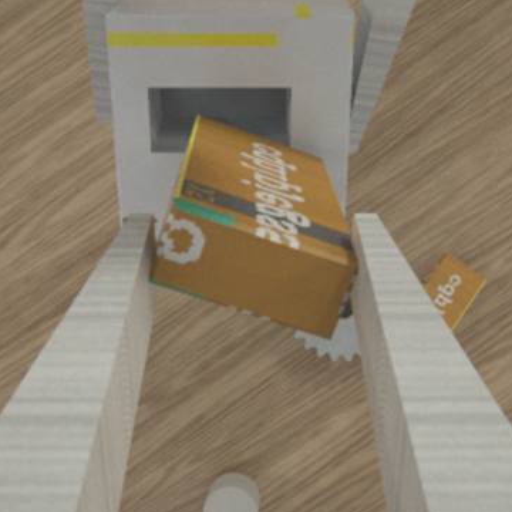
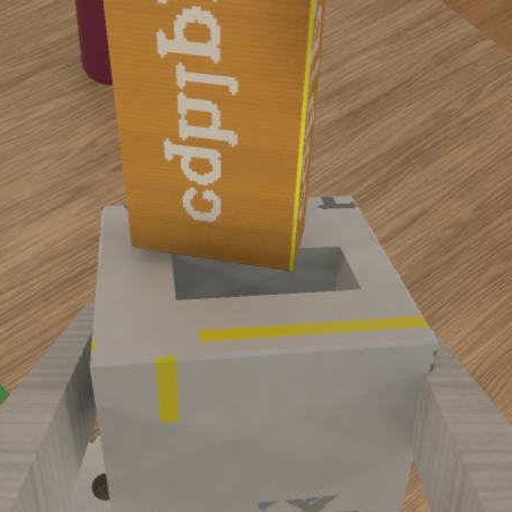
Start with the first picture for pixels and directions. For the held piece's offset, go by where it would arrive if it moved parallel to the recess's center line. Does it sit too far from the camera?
Yes.

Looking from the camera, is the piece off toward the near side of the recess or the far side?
Far side

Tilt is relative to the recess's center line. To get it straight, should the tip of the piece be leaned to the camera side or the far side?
Lean it 8° to the camera side.

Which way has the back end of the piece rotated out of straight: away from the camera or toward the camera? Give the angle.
Toward the camera, 8°

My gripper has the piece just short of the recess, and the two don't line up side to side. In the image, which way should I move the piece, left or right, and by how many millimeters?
Left, 6 mm

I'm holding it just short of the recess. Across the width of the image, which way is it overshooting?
To the right.

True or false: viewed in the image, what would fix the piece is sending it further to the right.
False

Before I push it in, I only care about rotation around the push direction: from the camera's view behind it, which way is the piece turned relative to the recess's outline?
Clockwise

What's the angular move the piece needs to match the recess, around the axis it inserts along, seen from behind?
20 degrees counterclockwise

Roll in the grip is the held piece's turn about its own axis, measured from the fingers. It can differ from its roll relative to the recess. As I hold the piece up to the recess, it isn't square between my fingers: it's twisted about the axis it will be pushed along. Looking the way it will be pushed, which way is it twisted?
Clockwise

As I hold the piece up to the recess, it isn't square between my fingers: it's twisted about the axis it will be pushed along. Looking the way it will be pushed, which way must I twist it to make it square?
Counterclockwise
